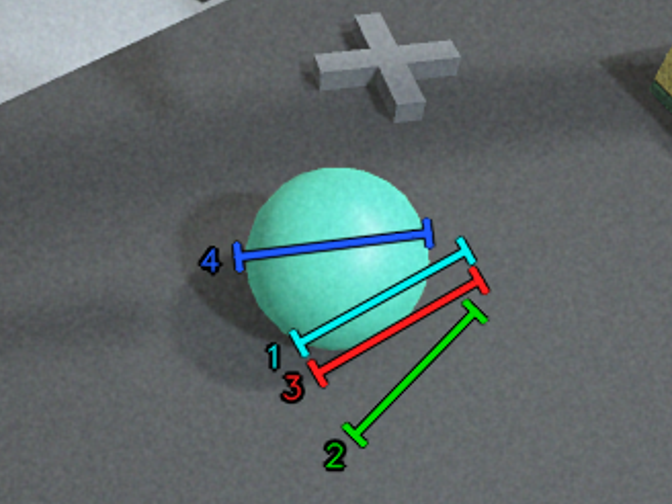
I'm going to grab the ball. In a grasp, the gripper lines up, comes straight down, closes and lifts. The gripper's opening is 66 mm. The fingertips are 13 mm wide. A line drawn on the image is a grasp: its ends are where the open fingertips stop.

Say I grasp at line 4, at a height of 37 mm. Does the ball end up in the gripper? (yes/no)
yes
